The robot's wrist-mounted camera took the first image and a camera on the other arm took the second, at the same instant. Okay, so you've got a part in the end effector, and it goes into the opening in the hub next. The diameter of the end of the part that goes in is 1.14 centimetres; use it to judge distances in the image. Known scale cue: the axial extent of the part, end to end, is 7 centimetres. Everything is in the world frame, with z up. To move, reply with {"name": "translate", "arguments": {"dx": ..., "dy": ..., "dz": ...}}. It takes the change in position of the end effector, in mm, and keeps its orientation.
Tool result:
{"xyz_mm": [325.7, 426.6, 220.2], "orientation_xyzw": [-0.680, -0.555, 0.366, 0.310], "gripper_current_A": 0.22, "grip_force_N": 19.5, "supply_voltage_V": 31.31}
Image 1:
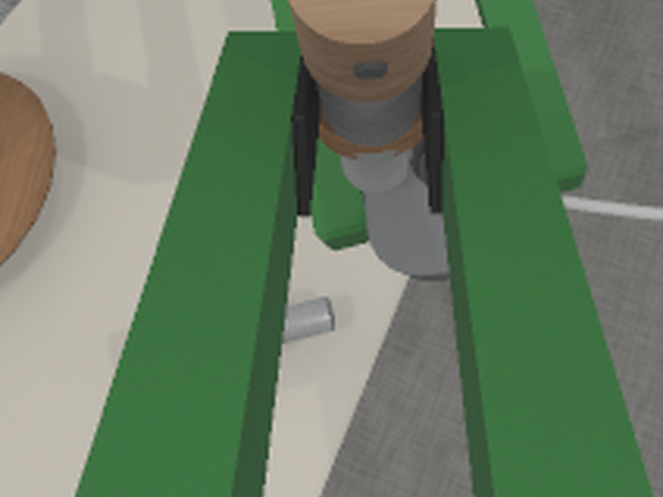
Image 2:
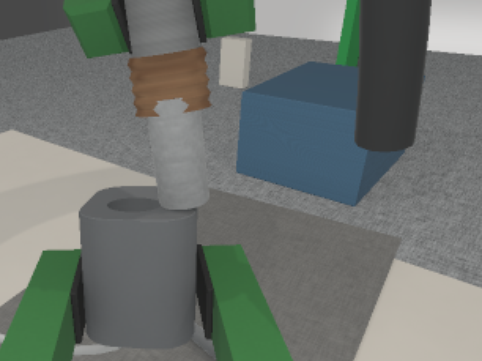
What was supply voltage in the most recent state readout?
31.31 V
